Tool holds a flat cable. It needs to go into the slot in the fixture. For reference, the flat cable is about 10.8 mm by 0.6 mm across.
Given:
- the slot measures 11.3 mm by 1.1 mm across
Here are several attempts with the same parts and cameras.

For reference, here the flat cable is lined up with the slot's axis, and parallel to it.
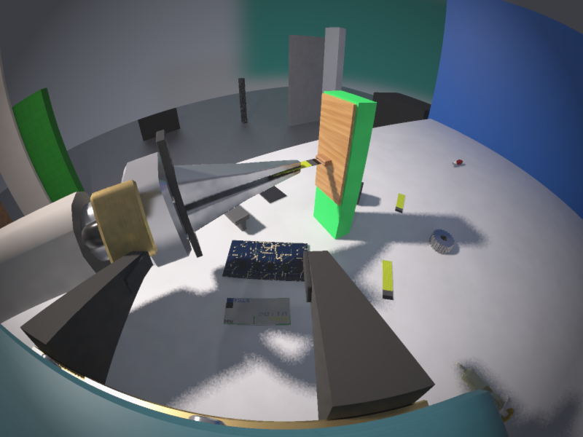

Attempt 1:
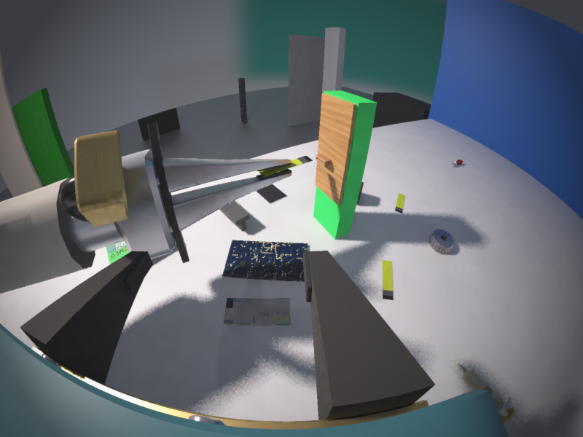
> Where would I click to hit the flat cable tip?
(309, 158)
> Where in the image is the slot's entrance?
(320, 160)
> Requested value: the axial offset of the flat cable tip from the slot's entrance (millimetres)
10.6
